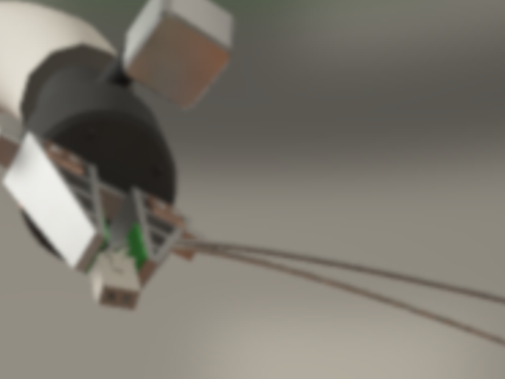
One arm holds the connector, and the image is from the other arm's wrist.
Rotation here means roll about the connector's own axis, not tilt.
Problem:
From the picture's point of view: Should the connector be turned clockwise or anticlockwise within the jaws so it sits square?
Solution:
Clockwise

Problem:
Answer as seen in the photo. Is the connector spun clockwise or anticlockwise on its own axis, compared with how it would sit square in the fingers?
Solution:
Anticlockwise

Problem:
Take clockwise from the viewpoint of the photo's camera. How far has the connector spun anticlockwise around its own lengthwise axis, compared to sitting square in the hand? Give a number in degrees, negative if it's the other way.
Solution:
17
